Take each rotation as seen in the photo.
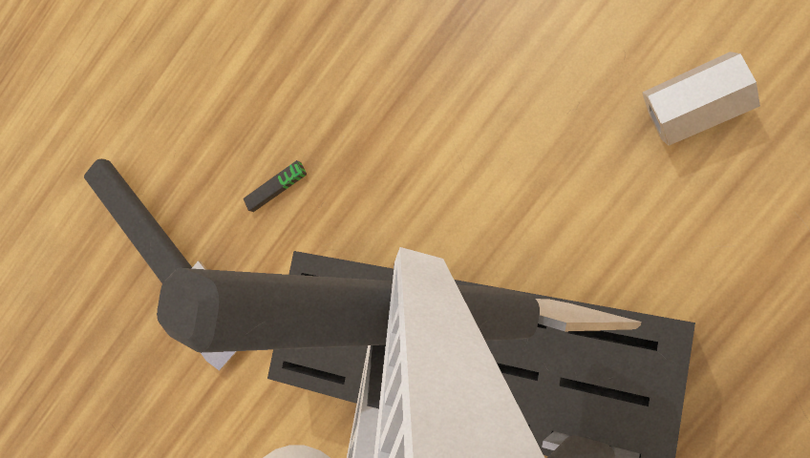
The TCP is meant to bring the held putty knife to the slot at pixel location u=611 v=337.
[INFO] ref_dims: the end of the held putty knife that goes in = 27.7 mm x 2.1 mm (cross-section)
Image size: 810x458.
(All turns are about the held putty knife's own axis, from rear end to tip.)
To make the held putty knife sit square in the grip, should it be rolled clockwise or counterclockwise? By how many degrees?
Clockwise, 21°
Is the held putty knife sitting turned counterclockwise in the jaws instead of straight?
Yes
